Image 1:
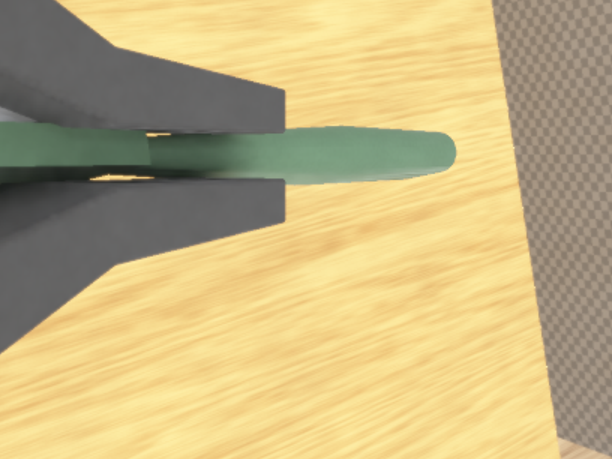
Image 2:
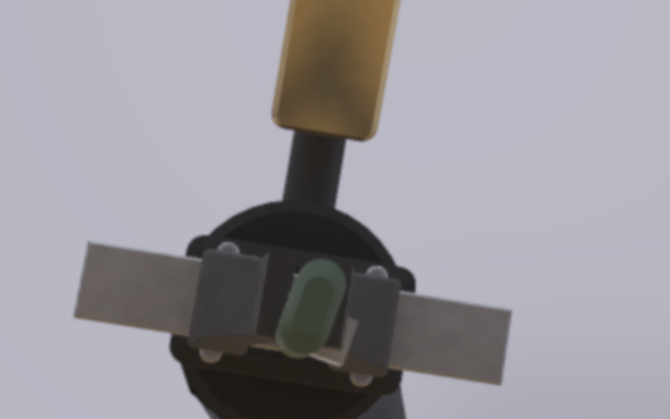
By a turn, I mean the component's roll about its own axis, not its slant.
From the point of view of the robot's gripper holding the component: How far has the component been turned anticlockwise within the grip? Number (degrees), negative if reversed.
11
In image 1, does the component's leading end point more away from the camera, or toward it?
away
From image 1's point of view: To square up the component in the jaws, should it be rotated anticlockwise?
no
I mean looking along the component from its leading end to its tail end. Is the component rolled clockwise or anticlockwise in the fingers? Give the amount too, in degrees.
clockwise, 11°
